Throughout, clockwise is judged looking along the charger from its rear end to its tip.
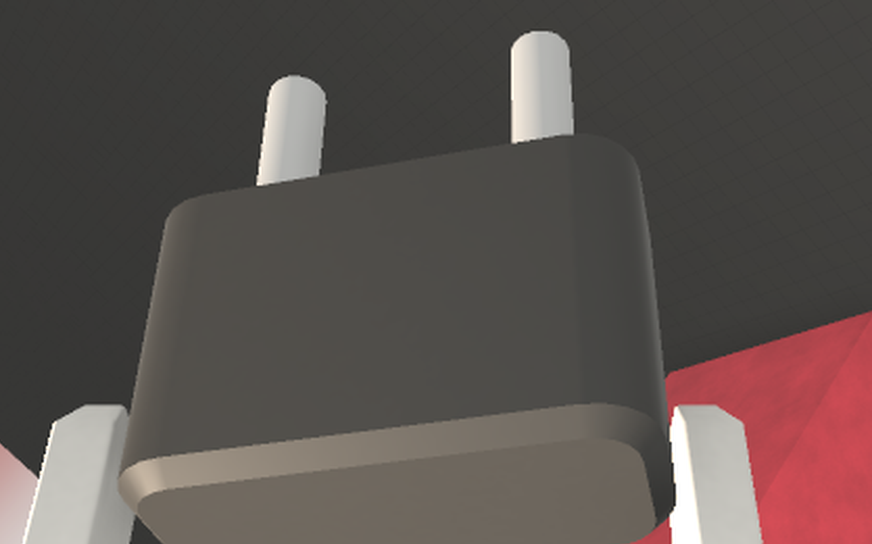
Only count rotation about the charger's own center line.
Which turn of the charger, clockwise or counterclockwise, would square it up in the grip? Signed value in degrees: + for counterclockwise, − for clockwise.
-13
